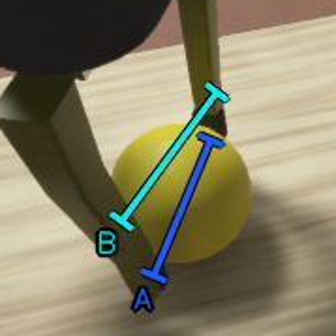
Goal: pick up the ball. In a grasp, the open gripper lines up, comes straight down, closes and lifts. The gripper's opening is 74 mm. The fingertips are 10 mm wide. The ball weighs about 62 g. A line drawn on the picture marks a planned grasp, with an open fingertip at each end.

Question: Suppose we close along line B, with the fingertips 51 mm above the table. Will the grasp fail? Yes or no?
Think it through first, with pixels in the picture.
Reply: Open fingertips: (121, 221) and (216, 92)
Way in: clear.
The fingers overlap it by 7 mm from their tips.
They meet a corner or a slope.
That's too steep for friction to hold.
Answer: Yes
